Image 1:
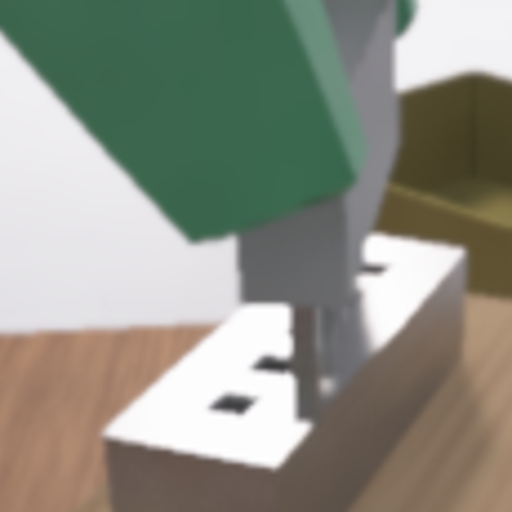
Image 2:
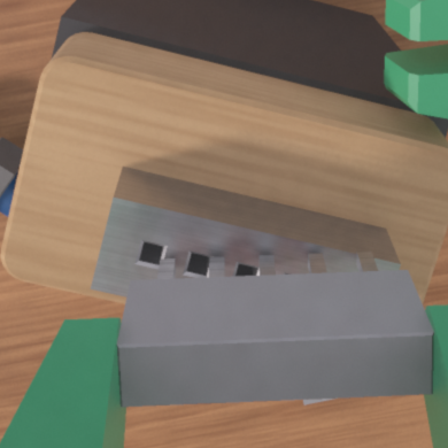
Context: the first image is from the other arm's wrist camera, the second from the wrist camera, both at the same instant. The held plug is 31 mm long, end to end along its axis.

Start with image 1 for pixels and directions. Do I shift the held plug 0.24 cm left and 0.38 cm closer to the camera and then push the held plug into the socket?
Not yet. That move goes the wrong way. Turn the held plug 16 degrees clockwise, as seen from its tail end. Shift the held plug 0.24 cm left and 0.38 cm farther from the camera. Then push it straight in.
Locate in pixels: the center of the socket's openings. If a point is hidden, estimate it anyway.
(309, 329)
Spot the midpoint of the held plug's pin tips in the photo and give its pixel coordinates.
(334, 335)
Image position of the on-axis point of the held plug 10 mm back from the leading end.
(331, 243)
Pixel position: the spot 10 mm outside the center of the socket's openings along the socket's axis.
(305, 239)
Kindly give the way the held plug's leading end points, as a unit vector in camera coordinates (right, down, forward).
[-0.04, 0.93, 0.36]
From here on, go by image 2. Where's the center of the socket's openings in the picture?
(246, 276)
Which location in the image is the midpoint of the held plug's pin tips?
(266, 261)
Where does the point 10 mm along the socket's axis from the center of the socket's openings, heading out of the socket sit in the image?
(247, 307)
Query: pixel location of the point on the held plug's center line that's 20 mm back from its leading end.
(272, 327)
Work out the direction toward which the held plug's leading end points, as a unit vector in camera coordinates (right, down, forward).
[-0.03, -0.20, 0.98]
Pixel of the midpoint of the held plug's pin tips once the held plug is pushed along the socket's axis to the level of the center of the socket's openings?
(266, 259)
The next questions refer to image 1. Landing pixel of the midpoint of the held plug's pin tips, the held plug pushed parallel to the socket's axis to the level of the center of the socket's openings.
(334, 344)
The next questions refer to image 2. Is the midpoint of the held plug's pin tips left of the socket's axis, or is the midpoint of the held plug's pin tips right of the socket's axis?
Right
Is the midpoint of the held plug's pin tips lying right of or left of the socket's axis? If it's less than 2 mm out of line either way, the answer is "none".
Right
